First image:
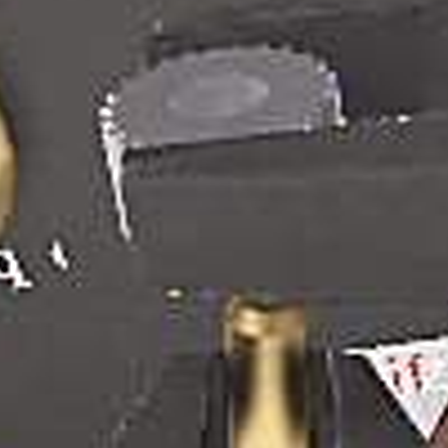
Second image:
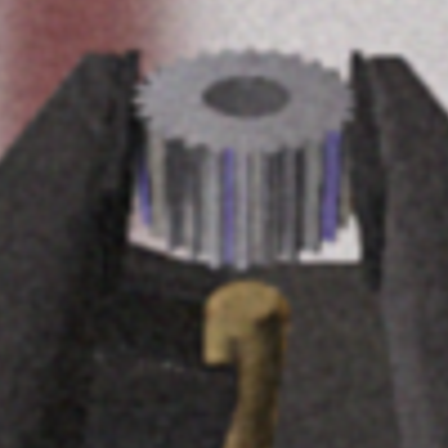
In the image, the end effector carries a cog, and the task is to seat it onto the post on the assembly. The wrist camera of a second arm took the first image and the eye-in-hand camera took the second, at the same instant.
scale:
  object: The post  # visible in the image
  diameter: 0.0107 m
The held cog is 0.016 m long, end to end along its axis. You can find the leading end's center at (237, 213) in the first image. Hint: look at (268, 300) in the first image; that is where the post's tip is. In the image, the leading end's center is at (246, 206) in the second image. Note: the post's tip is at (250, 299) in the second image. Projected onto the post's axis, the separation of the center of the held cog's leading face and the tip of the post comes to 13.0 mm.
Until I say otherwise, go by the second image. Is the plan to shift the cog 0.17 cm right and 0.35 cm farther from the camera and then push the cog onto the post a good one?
No. That move goes the wrong way. Tilt the cog's tail end 4° right and 7° closer to the camera, pivoting on its leading end. Shift the cog 0.17 cm right and 0.35 cm closer to the camera. Then slide it straight on.
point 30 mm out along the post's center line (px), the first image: (268, 77)
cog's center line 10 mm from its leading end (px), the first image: (225, 141)
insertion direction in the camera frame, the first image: [0.00, 0.89, 0.45]
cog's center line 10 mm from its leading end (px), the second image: (246, 138)
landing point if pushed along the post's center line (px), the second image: (239, 279)
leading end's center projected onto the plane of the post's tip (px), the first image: (239, 306)
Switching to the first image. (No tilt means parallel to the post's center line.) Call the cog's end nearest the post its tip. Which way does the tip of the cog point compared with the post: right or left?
Right
